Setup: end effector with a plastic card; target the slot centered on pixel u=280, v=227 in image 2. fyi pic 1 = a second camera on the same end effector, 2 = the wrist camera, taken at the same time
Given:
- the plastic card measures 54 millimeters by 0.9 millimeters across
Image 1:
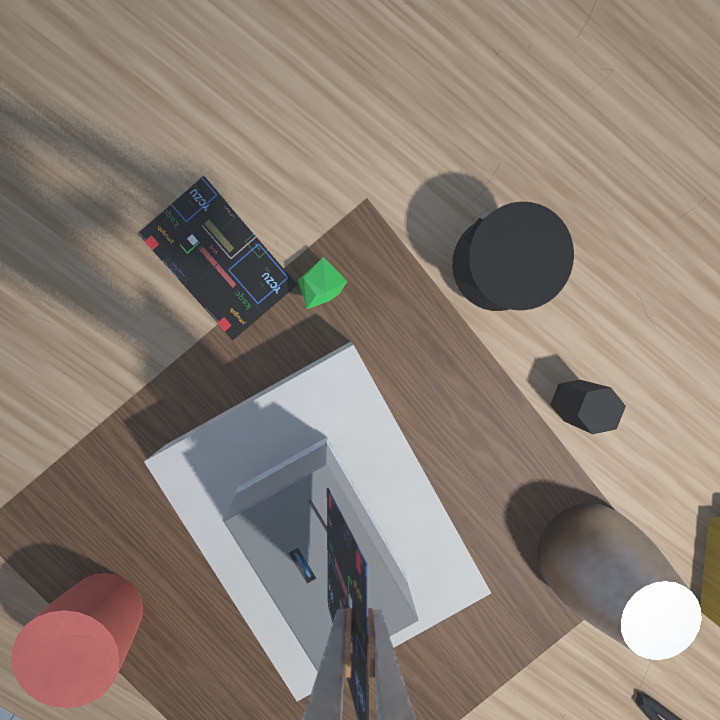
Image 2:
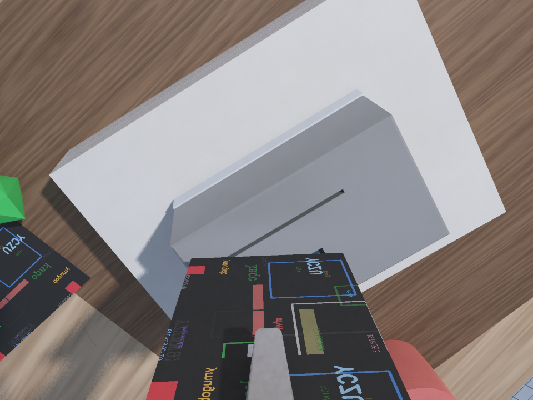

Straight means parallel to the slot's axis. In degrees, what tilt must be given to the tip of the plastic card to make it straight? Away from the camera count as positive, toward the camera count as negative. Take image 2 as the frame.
-9°
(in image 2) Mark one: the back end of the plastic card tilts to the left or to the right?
left
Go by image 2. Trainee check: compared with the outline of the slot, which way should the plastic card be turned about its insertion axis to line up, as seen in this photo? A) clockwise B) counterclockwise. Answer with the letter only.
B
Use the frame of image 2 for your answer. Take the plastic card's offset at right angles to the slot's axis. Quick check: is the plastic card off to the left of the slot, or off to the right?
It's off to the left.
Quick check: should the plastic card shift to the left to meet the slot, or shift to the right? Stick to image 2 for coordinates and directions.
It should shift to the right.
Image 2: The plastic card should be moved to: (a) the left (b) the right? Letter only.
b
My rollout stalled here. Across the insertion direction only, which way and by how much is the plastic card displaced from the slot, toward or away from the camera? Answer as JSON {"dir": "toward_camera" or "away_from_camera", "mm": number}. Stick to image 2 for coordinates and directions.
{"dir": "away_from_camera", "mm": 2.4}
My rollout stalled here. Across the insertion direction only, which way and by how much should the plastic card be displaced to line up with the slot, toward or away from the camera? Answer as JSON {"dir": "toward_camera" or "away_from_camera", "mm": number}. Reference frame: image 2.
{"dir": "toward_camera", "mm": 2.4}
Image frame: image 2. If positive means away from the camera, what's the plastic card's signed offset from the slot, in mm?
+2.4 mm
